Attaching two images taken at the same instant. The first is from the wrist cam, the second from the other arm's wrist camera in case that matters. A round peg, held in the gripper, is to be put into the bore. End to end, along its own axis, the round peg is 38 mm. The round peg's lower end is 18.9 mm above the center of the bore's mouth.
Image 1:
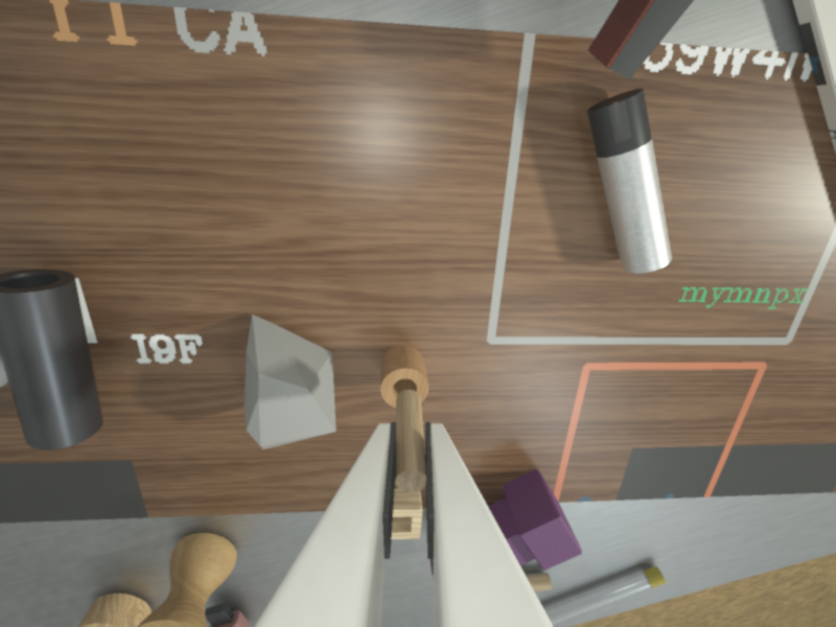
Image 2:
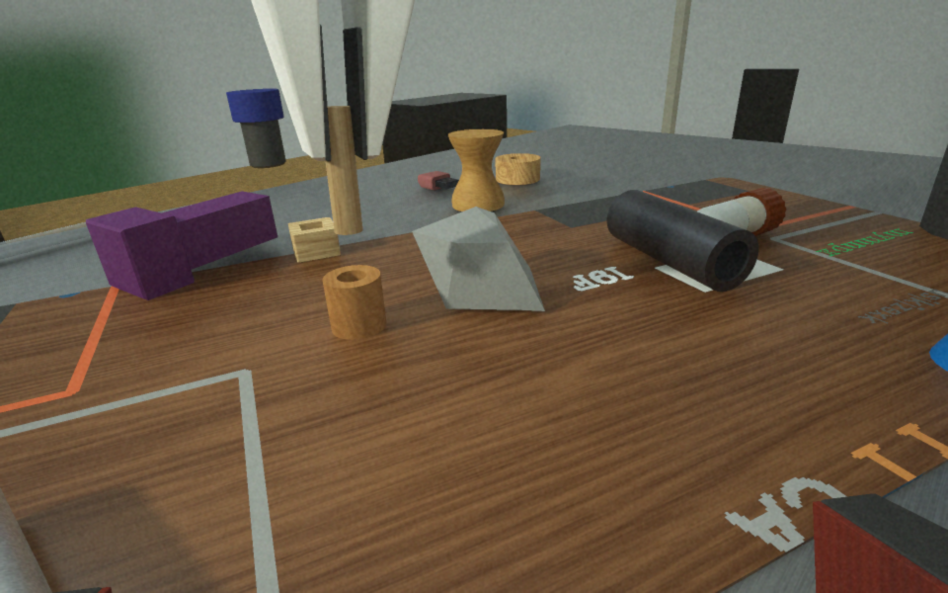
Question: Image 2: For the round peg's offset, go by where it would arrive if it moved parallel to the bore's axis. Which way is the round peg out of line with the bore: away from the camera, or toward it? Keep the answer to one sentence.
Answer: It is out of line toward the camera.
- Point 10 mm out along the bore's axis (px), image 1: [406, 403]
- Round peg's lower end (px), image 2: [348, 231]
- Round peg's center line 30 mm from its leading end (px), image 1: [410, 461]
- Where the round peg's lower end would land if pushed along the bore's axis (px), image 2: [356, 284]
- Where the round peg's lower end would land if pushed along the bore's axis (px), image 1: [405, 372]

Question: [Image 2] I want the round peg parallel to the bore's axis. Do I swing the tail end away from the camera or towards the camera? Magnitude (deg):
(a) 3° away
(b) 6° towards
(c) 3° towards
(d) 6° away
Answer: c

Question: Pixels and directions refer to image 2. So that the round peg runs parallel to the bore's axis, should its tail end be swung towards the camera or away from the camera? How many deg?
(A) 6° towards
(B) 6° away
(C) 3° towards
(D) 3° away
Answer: C

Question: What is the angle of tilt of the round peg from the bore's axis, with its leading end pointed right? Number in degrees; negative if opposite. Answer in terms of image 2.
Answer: -2

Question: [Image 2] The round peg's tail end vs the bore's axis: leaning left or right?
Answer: Right
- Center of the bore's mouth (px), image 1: [404, 389]
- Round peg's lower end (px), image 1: [408, 399]
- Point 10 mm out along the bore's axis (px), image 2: [347, 249]
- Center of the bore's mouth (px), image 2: [351, 276]
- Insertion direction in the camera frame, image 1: [-0.08, -0.40, 0.91]
